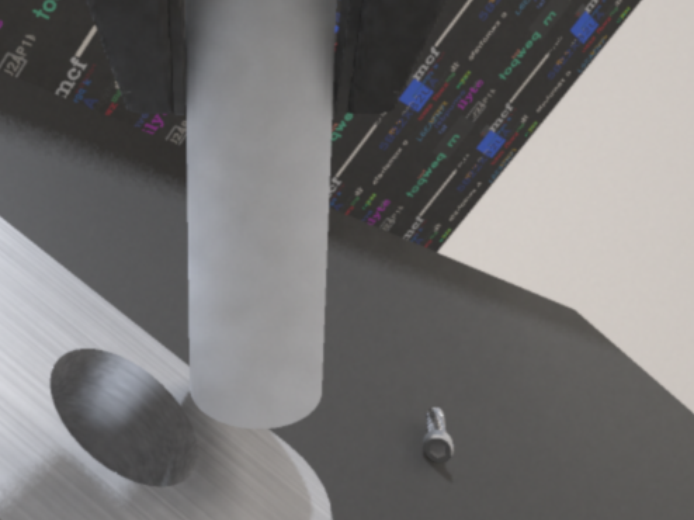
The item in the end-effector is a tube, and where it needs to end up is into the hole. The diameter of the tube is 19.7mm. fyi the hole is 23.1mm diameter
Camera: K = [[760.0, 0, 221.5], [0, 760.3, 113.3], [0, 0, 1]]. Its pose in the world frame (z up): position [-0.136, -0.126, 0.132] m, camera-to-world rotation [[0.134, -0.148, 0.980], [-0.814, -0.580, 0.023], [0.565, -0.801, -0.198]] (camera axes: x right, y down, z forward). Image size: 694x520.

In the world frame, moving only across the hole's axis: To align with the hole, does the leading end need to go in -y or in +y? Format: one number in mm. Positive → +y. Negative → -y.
14.8
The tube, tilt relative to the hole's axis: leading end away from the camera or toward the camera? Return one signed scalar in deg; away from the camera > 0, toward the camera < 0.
14
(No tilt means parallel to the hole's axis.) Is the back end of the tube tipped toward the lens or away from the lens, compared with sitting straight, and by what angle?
Toward the lens, 14°
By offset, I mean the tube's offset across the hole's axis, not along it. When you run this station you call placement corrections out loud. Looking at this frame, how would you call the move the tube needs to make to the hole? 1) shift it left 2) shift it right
1
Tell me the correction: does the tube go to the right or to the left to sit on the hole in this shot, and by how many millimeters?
To the left, 12.0 millimeters
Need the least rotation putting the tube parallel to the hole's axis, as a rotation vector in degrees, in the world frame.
[34, 6, 0]
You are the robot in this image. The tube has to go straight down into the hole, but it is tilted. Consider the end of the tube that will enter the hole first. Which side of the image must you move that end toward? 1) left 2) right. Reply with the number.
1
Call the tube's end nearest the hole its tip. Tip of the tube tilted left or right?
Right
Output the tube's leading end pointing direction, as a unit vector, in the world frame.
[0.10, -0.56, -0.83]
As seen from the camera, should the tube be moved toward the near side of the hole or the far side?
near
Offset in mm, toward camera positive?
-17.1 mm
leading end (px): [255, 386]
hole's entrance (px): [126, 412]
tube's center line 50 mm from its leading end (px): [259, 57]
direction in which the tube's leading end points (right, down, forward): [0.00, 0.97, 0.25]
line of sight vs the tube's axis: 56 deg
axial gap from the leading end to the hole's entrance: 6.6 mm
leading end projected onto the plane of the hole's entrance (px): [230, 418]
